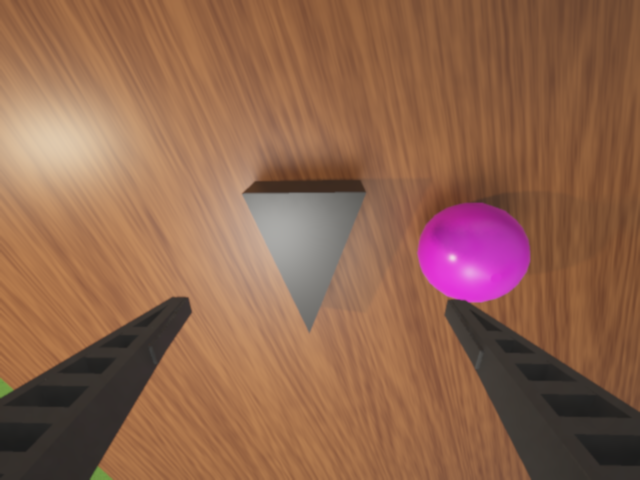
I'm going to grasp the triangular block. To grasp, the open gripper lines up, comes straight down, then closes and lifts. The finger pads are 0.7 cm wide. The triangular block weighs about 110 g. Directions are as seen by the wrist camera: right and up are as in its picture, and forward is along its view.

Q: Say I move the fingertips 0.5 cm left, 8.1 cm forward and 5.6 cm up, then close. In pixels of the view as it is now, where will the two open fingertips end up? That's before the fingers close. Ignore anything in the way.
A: (240, 190) and (382, 190)

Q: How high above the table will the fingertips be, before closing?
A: 1.3 cm

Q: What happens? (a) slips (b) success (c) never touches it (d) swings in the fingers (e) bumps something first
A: b

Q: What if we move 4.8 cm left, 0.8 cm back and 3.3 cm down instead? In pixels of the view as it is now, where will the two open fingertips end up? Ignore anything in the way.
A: (36, 408) and (310, 413)

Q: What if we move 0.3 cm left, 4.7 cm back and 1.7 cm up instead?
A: (71, 273) and (539, 276)

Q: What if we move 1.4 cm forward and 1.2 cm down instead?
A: (205, 325) and (430, 328)

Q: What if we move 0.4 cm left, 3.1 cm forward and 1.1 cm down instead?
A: (211, 314) and (407, 316)

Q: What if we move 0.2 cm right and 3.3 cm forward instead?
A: (226, 288) and (419, 290)

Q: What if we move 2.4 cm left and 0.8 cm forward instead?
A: (139, 299) and (374, 302)

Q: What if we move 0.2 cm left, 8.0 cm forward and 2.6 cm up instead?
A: (244, 235) and (387, 236)
